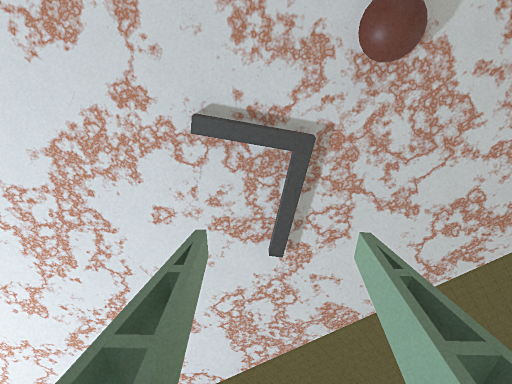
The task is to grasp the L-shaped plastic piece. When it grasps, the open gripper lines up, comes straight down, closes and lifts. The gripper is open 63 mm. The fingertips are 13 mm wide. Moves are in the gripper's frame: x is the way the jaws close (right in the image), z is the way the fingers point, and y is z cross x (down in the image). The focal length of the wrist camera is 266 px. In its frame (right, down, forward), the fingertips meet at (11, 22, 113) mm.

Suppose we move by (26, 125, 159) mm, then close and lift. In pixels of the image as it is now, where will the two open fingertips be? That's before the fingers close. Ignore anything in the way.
(262, 245) and (316, 246)

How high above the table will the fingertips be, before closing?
8 mm

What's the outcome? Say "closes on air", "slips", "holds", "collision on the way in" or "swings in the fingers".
holds
